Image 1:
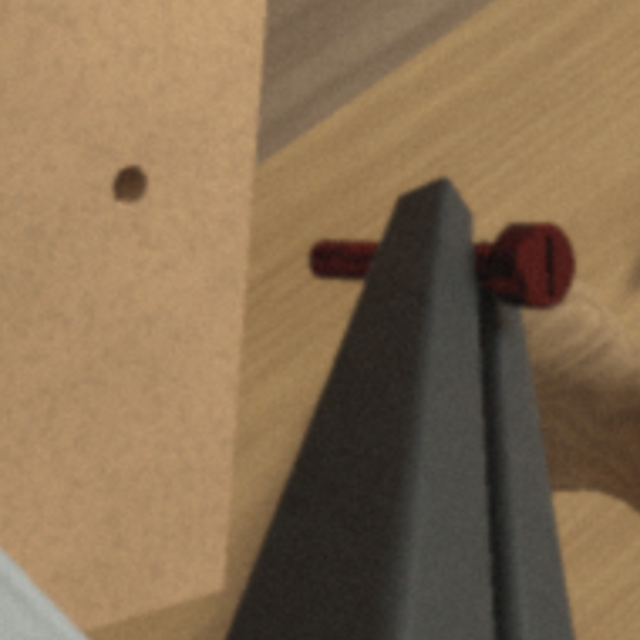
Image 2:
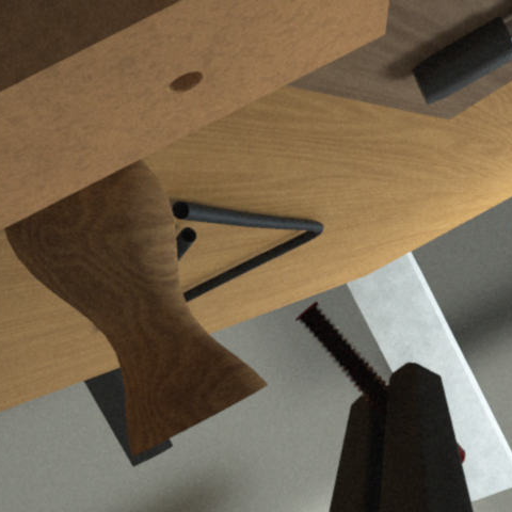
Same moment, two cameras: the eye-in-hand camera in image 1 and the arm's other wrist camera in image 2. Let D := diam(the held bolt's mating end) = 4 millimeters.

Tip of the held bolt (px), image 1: (321, 259)
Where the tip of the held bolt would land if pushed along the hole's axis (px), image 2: (185, 82)
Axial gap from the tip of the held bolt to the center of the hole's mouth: 32.5 mm
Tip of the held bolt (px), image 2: (305, 310)
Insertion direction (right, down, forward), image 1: [-0.69, -0.23, 0.69]
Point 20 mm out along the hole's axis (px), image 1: (242, 229)
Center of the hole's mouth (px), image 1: (130, 186)
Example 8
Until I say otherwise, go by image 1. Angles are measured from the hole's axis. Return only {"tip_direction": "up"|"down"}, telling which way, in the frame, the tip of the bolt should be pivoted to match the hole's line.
{"tip_direction": "up"}
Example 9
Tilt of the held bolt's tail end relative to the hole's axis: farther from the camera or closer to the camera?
Closer
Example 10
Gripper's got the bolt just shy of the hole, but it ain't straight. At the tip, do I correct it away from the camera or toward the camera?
Toward
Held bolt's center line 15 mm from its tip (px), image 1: (431, 262)
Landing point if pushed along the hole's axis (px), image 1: (130, 185)
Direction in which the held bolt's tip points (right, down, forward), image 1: [-0.70, 0.00, 0.71]
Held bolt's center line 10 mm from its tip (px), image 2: (355, 366)
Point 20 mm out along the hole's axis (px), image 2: (260, 224)
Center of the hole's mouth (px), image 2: (185, 82)
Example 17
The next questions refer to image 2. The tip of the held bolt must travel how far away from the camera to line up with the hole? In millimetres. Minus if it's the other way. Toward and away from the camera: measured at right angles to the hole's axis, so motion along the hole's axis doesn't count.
0.0
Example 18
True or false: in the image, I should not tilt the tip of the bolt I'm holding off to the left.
True
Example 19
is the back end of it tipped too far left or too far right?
right
